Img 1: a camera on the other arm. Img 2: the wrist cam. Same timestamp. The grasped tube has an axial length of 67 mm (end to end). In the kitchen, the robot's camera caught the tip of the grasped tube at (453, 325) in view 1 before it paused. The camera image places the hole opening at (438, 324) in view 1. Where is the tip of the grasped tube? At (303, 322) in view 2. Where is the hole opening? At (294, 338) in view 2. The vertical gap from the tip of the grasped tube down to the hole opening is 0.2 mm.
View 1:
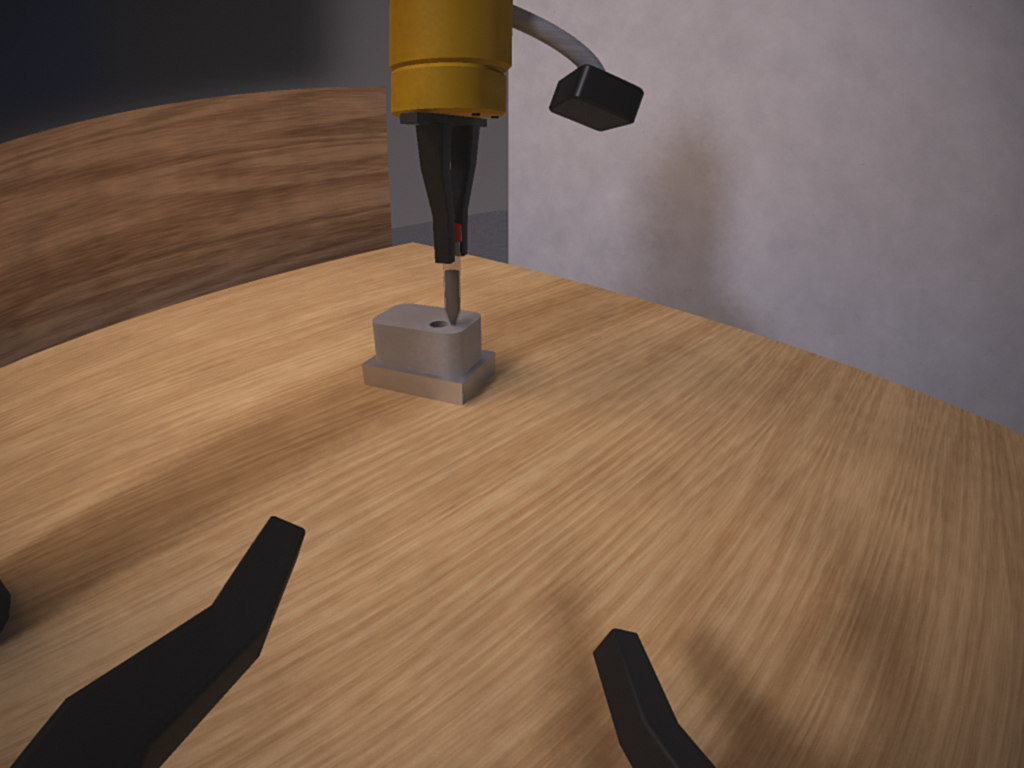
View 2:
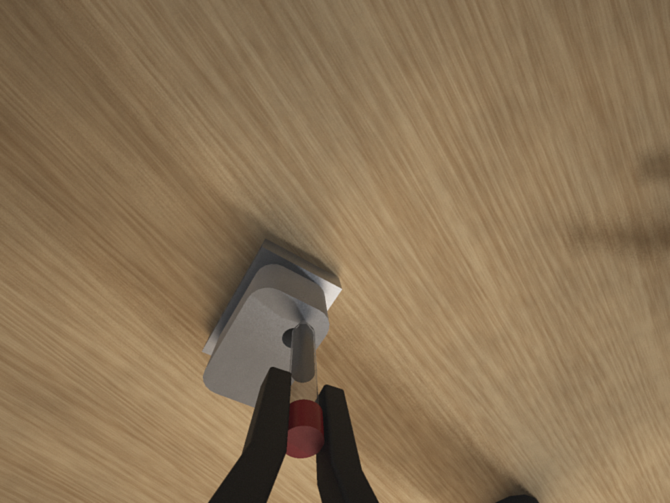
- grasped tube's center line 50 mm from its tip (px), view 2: (302, 398)
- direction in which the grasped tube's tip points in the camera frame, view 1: [-0.01, 0.89, 0.45]
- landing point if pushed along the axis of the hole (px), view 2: (303, 322)
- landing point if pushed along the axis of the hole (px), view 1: (453, 325)
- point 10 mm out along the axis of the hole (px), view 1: (437, 310)
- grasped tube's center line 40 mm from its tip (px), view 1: (451, 267)

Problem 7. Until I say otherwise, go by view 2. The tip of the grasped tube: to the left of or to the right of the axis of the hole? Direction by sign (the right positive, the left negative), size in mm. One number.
4.7

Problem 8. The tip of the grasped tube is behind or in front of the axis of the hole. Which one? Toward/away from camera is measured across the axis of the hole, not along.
in front

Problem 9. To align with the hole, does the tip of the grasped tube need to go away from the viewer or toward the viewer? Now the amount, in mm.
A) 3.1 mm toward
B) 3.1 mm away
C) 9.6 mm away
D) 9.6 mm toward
C
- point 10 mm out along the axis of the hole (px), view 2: (293, 350)
